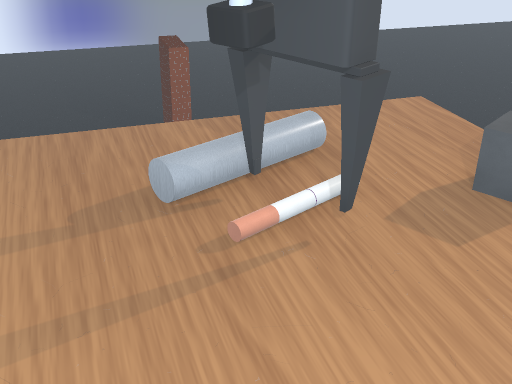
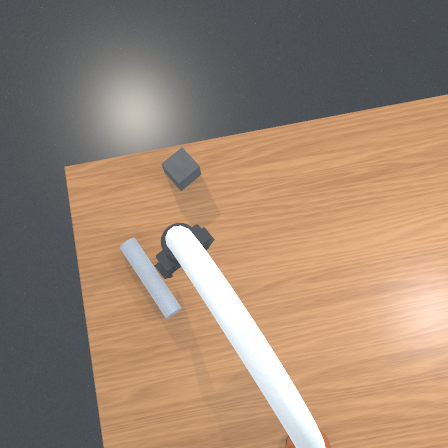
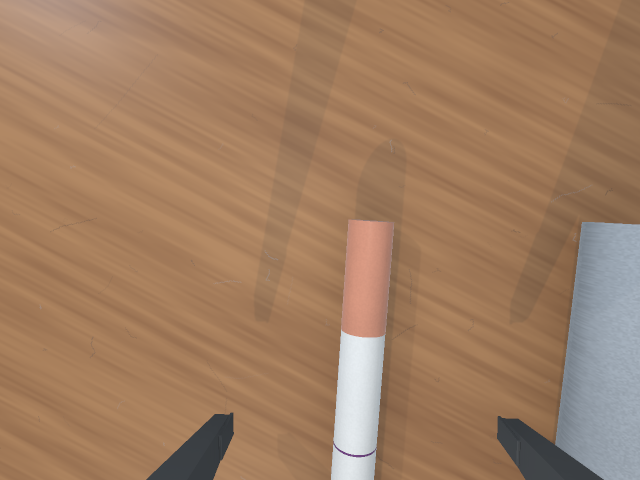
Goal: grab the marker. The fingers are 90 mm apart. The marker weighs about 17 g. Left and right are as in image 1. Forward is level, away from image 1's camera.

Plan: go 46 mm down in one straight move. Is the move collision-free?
No.
